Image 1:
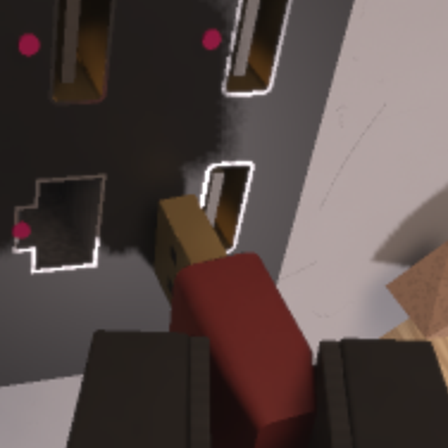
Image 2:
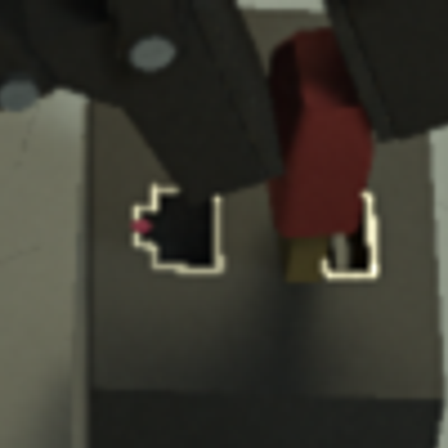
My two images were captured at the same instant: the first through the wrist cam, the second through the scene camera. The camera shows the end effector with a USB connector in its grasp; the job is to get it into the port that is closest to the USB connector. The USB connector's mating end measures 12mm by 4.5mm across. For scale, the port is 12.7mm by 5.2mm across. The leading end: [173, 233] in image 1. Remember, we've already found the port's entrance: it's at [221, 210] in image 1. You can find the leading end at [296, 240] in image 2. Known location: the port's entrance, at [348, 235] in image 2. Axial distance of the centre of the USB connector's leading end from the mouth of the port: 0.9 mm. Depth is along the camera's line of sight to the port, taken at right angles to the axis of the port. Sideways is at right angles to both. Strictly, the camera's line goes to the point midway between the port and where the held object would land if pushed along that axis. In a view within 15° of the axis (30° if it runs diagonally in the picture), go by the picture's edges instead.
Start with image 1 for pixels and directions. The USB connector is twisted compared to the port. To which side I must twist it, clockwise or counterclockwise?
Clockwise
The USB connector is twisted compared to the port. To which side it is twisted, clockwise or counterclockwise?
Counterclockwise
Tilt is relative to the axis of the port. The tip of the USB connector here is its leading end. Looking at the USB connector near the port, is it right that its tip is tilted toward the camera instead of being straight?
Yes
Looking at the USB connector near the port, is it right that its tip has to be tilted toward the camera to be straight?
No
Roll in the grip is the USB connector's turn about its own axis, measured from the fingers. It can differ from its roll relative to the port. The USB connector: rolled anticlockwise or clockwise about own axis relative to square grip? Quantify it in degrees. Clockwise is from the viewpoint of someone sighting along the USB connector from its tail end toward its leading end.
2° clockwise
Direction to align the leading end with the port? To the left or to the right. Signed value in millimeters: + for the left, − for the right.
-6.4
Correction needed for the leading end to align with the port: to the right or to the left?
right
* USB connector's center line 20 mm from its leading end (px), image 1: [237, 359]
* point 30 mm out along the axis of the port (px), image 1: [330, 381]
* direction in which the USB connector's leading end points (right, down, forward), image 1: [-0.36, -0.78, 0.51]
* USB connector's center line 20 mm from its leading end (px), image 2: [315, 135]
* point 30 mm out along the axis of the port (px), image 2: [373, 49]
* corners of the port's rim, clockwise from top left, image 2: [324, 194], [368, 195], [372, 276], [328, 274]
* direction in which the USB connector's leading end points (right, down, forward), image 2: [-0.11, 0.40, 0.91]
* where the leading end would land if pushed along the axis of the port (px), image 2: [295, 245]
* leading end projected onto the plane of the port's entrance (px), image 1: [170, 228]
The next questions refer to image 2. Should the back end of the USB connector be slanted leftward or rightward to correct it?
It should be slanted leftward.
